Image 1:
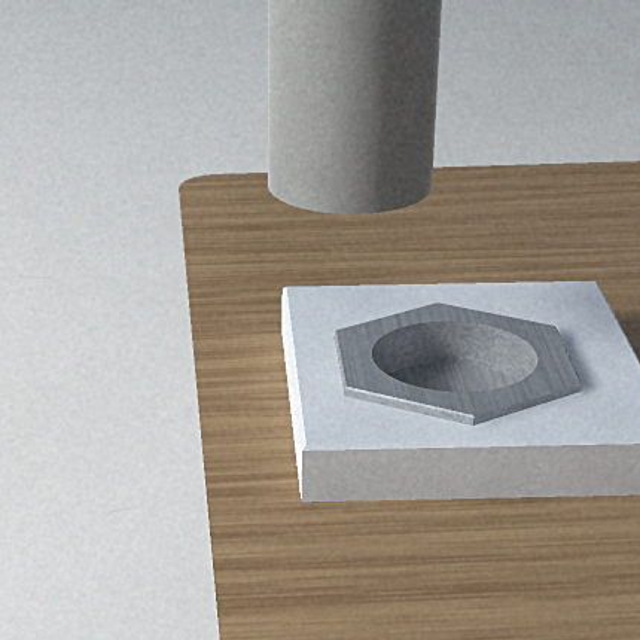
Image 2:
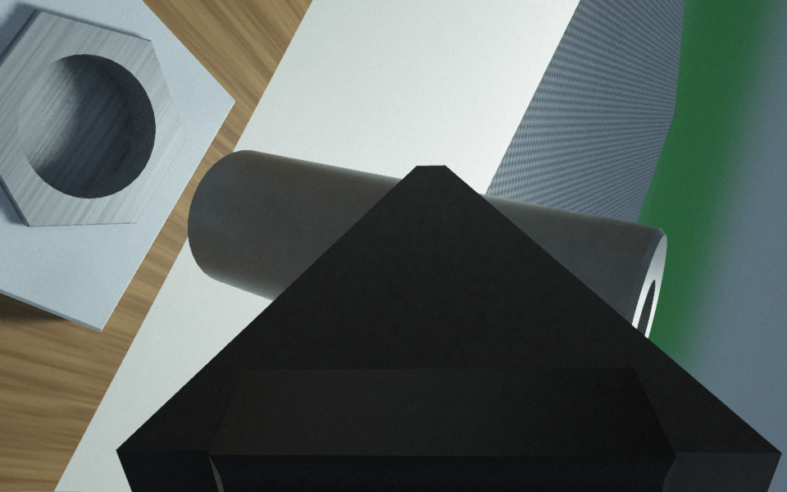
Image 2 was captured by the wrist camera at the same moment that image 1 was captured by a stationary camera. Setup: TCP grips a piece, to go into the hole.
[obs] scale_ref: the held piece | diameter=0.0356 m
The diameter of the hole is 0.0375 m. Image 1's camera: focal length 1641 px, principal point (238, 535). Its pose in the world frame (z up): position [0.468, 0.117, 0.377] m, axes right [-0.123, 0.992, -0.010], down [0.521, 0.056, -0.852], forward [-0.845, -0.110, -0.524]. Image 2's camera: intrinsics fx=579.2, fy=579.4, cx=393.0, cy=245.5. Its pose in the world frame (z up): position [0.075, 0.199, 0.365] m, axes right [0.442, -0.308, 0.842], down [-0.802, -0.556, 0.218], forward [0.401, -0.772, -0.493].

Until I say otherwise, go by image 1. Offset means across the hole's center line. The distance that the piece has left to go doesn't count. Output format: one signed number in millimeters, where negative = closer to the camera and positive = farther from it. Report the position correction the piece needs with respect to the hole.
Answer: -2
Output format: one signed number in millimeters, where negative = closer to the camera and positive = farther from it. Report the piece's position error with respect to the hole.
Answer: 2
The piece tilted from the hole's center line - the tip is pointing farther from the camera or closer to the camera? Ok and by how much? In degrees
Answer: 0°
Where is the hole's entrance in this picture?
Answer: (454, 355)
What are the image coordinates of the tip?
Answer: (349, 184)
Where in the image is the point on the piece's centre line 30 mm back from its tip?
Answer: (353, 45)
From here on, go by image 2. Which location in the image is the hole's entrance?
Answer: (94, 128)
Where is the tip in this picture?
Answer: (243, 217)
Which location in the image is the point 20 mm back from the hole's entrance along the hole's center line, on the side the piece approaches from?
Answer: (141, 138)
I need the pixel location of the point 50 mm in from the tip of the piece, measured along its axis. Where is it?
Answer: (405, 261)
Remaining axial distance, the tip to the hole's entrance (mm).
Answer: 39 mm
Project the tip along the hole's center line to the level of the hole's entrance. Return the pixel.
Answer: (149, 192)
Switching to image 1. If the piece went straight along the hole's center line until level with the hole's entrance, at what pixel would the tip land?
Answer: (345, 347)
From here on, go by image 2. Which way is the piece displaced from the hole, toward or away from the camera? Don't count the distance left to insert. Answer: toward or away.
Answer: away
